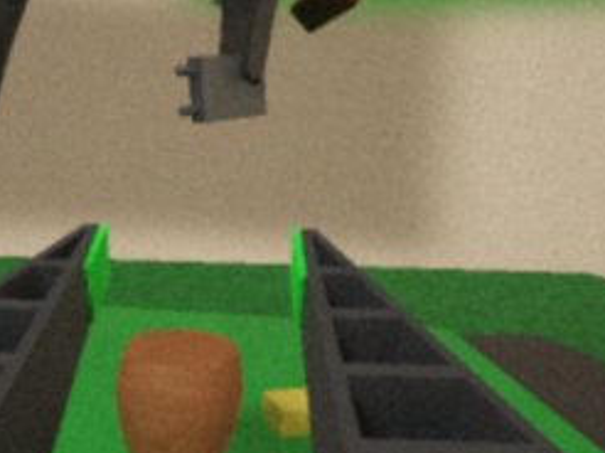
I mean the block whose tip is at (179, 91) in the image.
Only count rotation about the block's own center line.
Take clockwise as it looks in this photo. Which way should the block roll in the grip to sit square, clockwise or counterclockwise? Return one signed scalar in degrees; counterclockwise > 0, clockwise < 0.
20
